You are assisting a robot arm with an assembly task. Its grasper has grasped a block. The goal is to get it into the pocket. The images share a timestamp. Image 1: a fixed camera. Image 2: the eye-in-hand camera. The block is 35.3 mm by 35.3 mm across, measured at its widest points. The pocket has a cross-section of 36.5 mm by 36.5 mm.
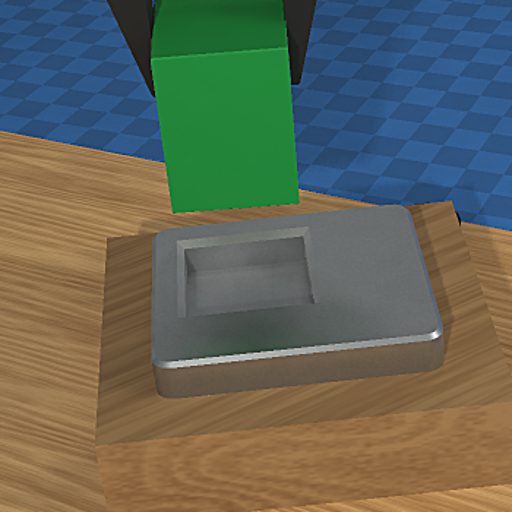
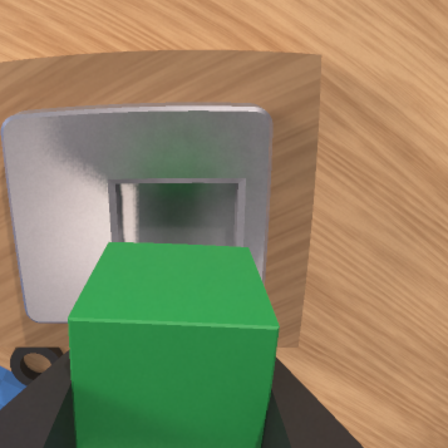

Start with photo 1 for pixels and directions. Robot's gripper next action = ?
Tilt the block's rear end 6 degrees further from the camera, pivoting on its leading end. Turn it 2 degrees anticlockwise, as seen from its rear end. Move the block 7.5 mm nearer to the camera. Then guide it straight in.

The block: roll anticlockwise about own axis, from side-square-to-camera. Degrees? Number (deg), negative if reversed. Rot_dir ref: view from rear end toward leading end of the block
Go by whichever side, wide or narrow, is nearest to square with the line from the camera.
-3

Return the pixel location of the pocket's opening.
[246, 270]

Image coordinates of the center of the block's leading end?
[235, 171]

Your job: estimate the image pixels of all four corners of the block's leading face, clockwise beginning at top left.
[176, 142], [292, 133], [298, 203], [174, 213]

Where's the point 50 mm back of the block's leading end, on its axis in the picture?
[218, 19]

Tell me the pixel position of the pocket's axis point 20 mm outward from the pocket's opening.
[239, 212]

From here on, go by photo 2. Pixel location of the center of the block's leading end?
[176, 308]

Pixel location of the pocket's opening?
[177, 242]

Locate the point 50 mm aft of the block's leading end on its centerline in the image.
[169, 412]

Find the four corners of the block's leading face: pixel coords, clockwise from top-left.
[110, 243], [246, 248], [235, 369], [112, 363]

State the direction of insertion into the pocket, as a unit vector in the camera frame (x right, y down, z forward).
[0.05, -0.52, 0.85]

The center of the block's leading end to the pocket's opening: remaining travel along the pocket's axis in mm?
29.0 mm

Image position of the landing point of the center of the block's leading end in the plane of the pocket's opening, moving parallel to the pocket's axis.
[177, 264]

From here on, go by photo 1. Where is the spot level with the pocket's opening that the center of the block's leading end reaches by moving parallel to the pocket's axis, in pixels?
[245, 256]
